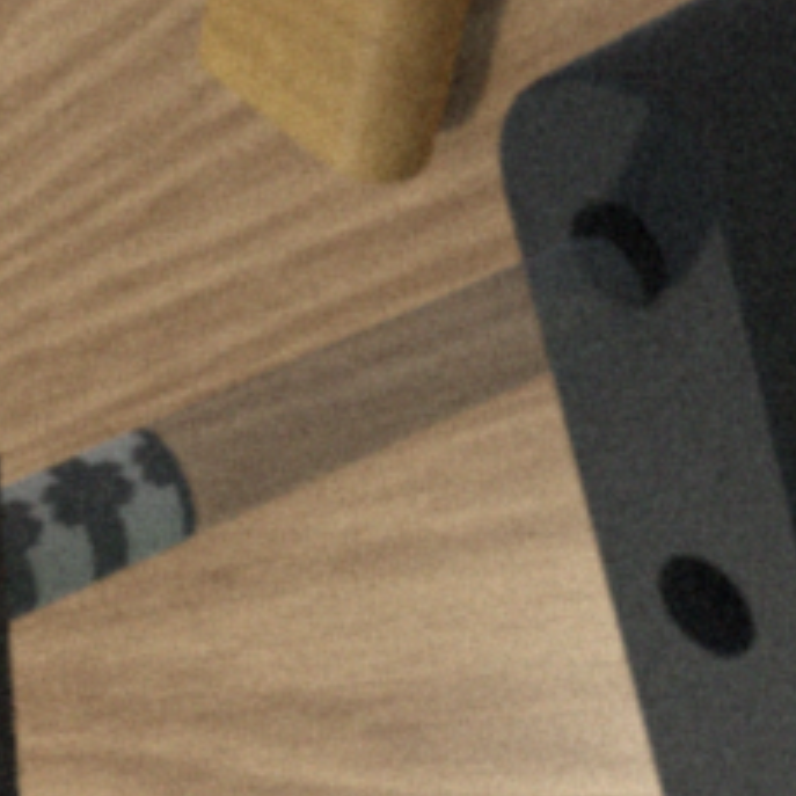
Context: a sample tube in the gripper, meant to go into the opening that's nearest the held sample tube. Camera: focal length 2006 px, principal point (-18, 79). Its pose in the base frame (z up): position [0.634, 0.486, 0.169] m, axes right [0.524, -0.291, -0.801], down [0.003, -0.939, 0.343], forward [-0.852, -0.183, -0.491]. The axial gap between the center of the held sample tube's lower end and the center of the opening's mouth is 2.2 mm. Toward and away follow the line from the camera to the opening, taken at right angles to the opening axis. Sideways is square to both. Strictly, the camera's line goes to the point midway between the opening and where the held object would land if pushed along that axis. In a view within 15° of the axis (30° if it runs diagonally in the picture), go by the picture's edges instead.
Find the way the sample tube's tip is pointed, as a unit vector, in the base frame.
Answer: [0.13, -0.04, -0.99]
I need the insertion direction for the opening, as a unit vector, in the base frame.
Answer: [0.00, 0.00, -1.00]
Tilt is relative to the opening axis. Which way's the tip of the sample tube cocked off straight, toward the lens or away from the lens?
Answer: Toward
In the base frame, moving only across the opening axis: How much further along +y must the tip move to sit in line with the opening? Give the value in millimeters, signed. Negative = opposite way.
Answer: 1
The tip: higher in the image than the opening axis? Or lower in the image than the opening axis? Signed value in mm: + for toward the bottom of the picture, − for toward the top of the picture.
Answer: 1
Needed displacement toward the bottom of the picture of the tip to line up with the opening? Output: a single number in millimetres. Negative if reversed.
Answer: -1
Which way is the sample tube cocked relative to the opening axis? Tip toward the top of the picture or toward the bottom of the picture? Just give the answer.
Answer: down
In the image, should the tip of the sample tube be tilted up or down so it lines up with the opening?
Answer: up
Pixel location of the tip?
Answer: (608, 283)
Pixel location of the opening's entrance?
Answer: (617, 255)
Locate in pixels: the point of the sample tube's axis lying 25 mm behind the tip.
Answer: (340, 403)
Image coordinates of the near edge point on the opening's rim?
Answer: (652, 233)
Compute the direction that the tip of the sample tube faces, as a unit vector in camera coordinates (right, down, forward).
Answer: [0.87, -0.30, 0.38]
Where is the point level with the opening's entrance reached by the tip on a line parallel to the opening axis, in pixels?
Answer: (627, 272)
